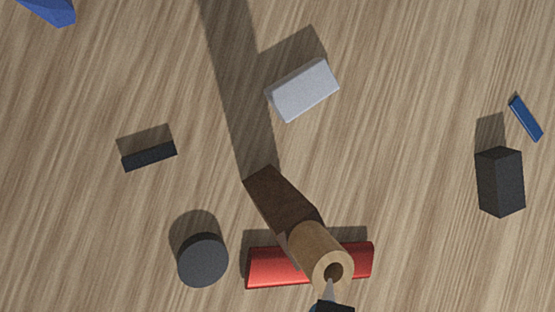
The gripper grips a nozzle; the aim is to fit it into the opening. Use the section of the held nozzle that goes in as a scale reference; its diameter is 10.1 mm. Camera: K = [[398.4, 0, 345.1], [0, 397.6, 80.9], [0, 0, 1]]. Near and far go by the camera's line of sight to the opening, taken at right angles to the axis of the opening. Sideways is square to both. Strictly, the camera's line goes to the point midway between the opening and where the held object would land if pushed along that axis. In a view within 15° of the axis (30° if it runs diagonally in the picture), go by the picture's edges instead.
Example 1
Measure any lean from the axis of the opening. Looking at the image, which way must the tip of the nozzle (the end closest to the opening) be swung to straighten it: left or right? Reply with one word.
left
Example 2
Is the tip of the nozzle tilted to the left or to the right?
The tip is tilted to the right.
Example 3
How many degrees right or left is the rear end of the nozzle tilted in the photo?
18° left.
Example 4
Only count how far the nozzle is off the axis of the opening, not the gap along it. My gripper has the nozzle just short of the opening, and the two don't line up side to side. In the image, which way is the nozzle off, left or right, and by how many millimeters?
Left, 3.5 mm
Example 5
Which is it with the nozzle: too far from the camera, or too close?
Too close to the camera, 4.1 mm.
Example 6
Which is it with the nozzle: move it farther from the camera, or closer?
Move it farther from the camera, 4.1 mm.
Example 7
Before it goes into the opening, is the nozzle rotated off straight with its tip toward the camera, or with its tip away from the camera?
It's rotated with its tip away from the camera.
